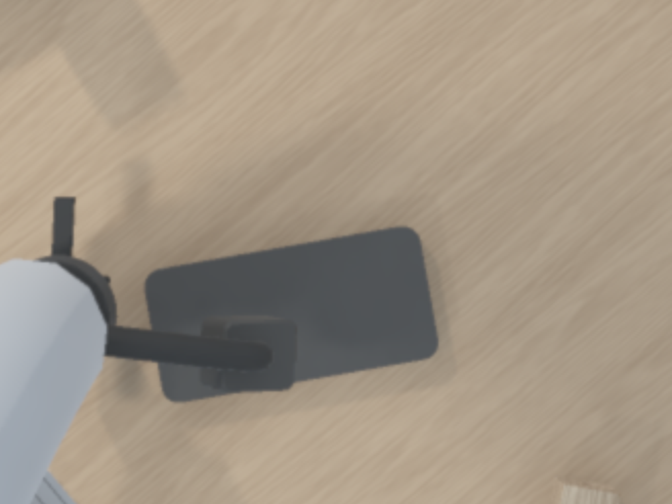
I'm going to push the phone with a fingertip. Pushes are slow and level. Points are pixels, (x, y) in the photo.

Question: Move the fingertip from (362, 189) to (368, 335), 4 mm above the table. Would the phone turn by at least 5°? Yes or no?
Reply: Yes
